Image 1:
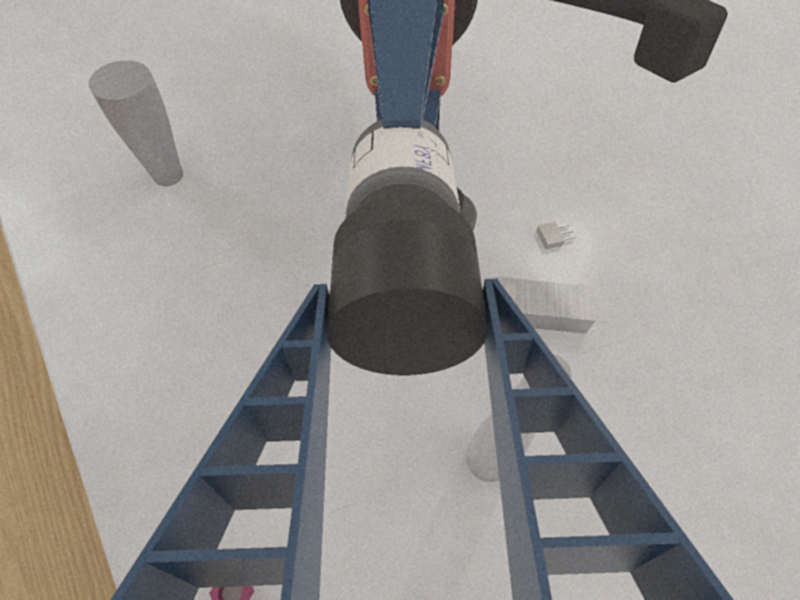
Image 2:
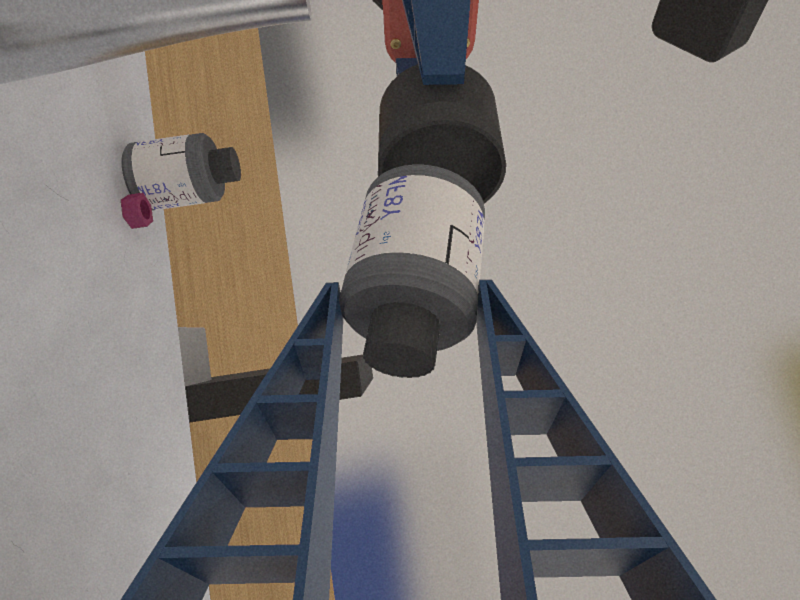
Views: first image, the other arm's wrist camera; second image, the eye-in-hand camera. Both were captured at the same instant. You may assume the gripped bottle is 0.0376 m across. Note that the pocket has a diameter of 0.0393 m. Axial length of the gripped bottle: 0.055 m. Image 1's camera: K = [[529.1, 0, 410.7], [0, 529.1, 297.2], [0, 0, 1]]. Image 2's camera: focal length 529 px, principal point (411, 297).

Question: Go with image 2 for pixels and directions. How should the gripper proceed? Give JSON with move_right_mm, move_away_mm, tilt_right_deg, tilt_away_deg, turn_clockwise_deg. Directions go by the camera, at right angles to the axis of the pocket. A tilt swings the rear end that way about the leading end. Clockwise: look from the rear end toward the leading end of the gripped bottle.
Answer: {"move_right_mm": 5.9, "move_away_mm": 0.1, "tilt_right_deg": 9, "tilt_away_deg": 1, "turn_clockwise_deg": 0}
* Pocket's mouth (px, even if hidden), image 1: (404, 249)
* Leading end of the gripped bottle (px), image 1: (403, 228)
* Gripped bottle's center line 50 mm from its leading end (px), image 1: (401, 150)
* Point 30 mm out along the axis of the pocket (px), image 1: (402, 181)
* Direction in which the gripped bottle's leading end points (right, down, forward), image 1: [0.03, 0.70, -0.71]
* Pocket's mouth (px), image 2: (441, 173)
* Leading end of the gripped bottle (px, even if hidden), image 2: (425, 206)
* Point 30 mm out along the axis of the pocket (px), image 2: (446, 244)
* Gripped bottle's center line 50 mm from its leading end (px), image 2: (401, 344)
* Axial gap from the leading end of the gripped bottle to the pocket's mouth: 14.3 mm
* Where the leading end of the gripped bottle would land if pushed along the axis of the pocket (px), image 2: (423, 174)
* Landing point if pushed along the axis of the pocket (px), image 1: (404, 262)
